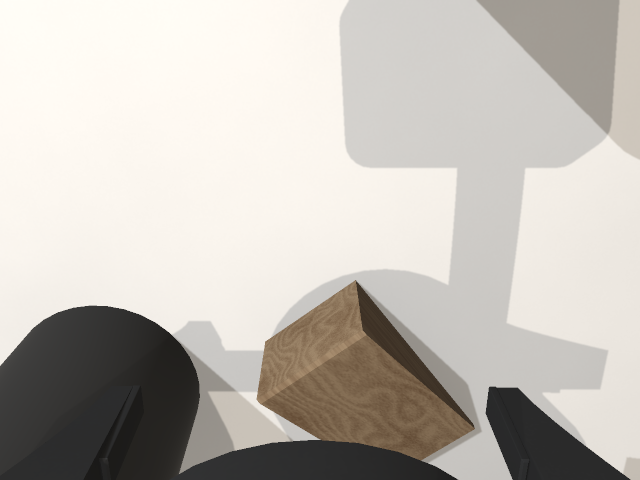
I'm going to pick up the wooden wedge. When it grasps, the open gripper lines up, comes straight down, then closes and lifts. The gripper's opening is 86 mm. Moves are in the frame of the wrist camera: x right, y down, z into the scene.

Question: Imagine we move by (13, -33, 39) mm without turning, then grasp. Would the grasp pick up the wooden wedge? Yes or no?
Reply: No

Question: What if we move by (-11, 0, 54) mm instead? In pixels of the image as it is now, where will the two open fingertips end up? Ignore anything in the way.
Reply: (156, 356) and (410, 357)

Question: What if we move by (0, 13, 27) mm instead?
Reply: (169, 420) and (461, 420)

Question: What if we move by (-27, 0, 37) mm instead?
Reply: (90, 367) and (366, 368)
